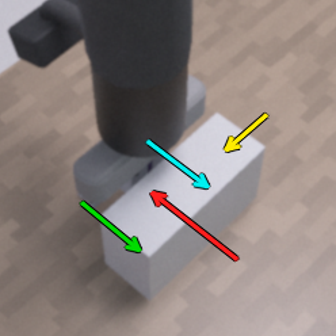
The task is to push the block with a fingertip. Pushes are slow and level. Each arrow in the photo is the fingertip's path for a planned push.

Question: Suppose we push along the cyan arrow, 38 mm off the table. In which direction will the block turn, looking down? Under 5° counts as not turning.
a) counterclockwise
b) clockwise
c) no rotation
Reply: b
